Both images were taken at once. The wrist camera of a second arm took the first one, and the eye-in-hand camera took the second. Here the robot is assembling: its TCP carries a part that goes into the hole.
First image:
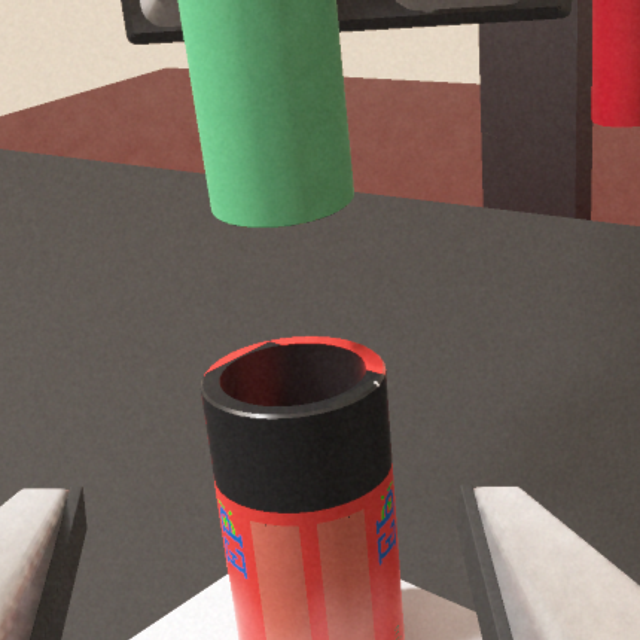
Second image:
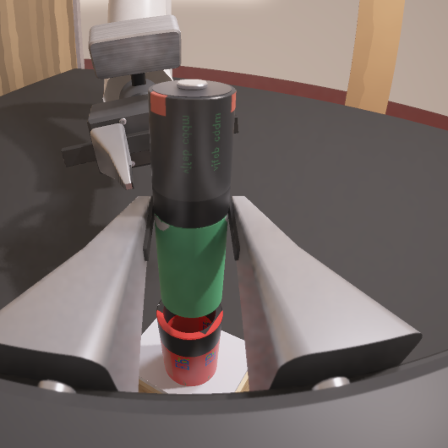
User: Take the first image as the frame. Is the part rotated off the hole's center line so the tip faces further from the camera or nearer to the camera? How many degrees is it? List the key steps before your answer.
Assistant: Tip at [283, 202]
20 mm back along its center line: [265, 64]
If it were straight, that would be at [268, 62]
The difference has a component of 1.6 px nearer to the camera
At about 1.28 px/mm, that's 1.6 / 1.28 = 1.2 mm
Its upper end leans asin(1.2 / 20) = 3° that way, so its tip points further from the camera
Answer: 3° further
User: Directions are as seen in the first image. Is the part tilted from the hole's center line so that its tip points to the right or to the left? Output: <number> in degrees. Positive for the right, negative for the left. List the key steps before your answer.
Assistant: Tip at [283, 202]
20 mm back along its center line: [265, 64]
If it were straight, that would be at [268, 62]
The difference has a component of 2.8 px to the left
At about 7.25 px/mm, that's 2.8 / 7.25 = 0.4 mm
Its upper end leans asin(0.4 / 20) = 1° that way, so its tip points to the right
Answer: 1
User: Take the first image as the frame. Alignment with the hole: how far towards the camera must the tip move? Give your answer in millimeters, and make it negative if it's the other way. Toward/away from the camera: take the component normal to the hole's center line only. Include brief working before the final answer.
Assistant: The first image: tip at [283, 202], hole at [292, 372]
The second image: tip at [191, 294], hole at [189, 311]
Let g be the gap along the axis, d the offset away from the first image's camera, and s the offset to the right in the first image
s ≈ 1.3 mm
In the first image it looks 24.9 mm out along the axis: 0.91 g + 0.42 d = 24.9
In the second image it looks 5.7 mm out along the axis: 0.58 g - 0.79 d - 0.18 s = 5.7
Solving: g = 23.0 mm, d = 9.4 mm
Answer: 9.4
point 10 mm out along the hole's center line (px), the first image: [285, 310]
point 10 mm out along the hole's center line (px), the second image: [189, 296]
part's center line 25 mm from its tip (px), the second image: [191, 239]
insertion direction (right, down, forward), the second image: [-0.02, 0.86, 0.51]
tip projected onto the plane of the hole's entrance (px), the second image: [192, 330]
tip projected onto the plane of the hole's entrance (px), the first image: [298, 346]
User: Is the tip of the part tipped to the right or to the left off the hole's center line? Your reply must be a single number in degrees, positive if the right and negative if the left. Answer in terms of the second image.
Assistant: 0
